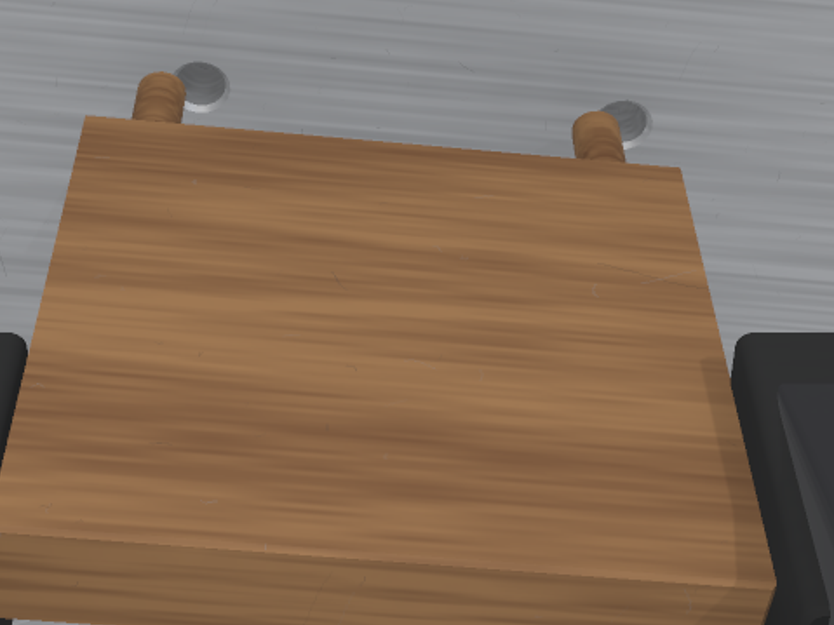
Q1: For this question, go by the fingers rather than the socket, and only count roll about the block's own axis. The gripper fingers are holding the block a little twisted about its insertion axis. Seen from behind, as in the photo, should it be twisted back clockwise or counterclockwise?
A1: Counterclockwise

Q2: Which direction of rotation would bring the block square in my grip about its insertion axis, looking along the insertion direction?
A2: Counterclockwise

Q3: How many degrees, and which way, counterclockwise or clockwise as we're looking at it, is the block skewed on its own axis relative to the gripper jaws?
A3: 6 degrees clockwise

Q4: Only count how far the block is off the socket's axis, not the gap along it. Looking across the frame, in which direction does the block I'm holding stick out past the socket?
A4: To the left.

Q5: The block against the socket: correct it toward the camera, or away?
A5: away

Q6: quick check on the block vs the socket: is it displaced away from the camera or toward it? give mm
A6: toward the camera, 2.3 mm
